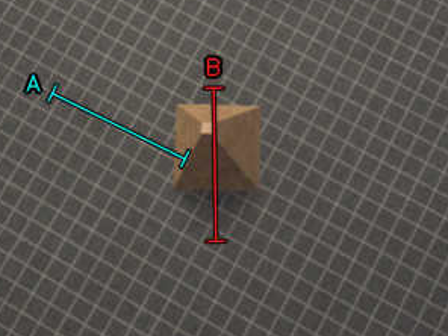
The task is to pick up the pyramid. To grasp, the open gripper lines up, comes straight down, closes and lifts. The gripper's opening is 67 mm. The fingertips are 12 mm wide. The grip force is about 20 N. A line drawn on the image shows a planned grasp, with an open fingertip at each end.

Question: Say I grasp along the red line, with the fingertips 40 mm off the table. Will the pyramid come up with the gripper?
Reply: Yes
